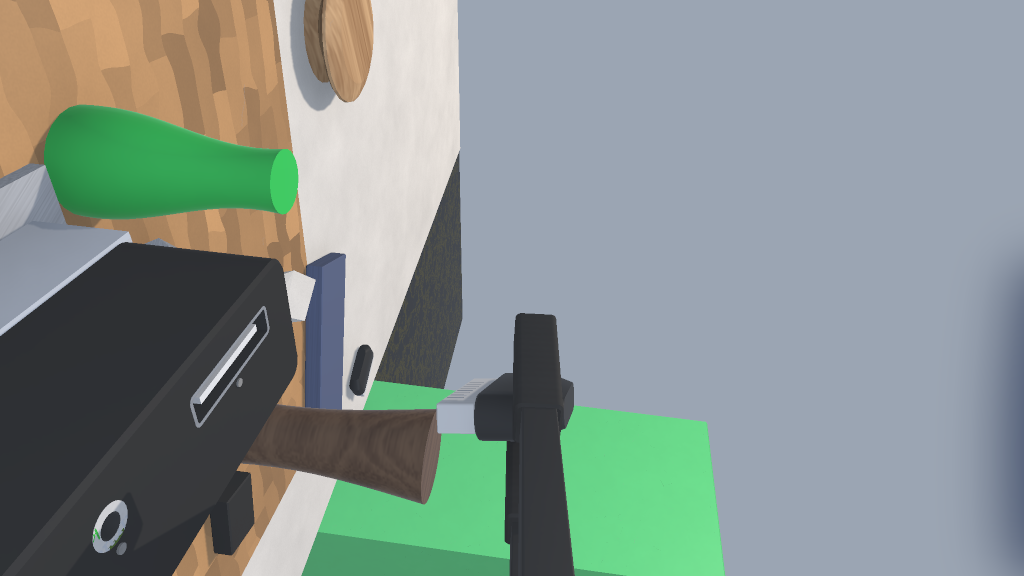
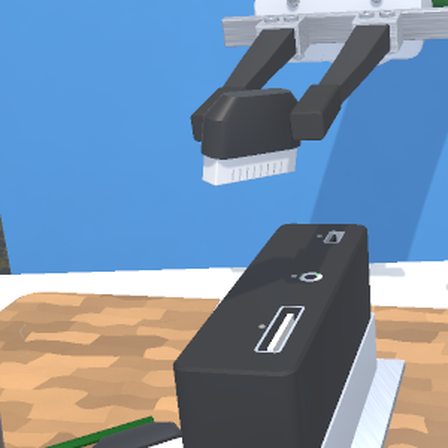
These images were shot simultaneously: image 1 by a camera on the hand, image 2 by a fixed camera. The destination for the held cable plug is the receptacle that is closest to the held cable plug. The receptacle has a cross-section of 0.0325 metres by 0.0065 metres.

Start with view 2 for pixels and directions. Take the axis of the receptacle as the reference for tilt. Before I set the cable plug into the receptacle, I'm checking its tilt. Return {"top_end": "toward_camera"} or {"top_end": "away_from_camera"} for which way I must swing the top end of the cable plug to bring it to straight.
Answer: {"top_end": "away_from_camera"}
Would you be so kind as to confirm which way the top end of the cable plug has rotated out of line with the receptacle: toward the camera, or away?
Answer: Toward
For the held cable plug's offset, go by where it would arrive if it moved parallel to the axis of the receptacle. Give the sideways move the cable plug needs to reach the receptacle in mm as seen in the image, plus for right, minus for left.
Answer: +5.5 mm
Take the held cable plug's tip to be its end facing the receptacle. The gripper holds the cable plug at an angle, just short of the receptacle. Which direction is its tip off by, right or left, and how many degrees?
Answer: Left, 9.7 degrees
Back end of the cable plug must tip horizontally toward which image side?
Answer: Left
